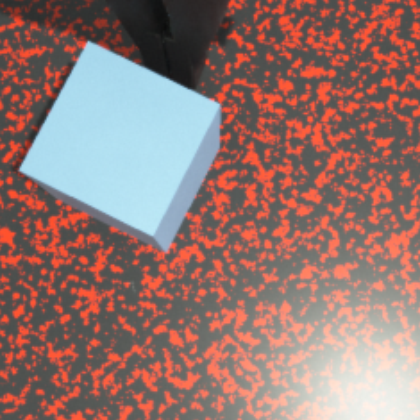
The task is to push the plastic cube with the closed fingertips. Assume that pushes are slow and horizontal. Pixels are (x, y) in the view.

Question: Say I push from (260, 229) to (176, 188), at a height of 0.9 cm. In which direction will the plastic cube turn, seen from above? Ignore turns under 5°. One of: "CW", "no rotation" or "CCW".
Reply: no rotation
